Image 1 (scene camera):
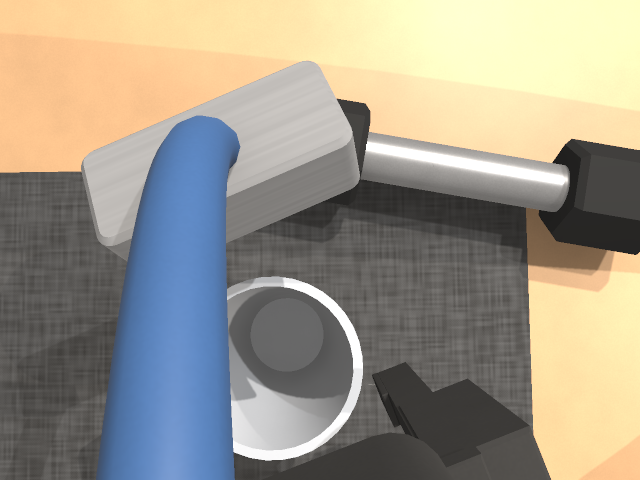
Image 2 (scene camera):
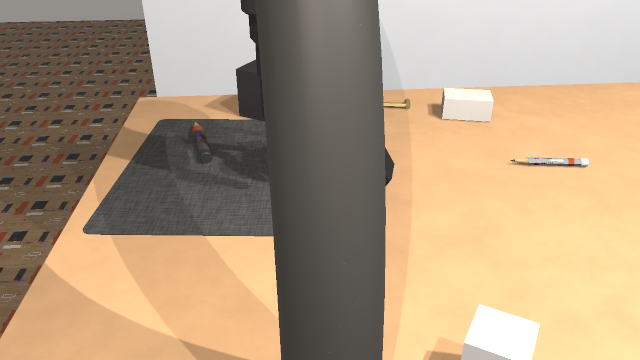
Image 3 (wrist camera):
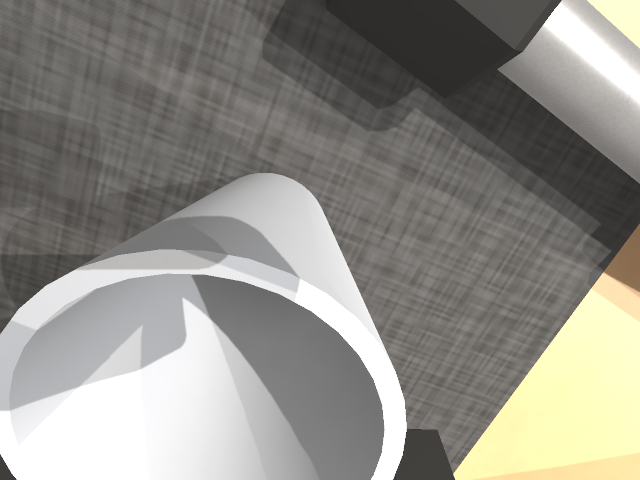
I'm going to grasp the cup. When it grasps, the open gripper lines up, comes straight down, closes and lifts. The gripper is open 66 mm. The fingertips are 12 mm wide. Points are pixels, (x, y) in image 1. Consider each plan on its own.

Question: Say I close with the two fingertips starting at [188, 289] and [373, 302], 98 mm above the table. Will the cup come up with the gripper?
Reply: No

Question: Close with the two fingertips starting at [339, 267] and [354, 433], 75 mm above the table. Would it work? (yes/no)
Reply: no
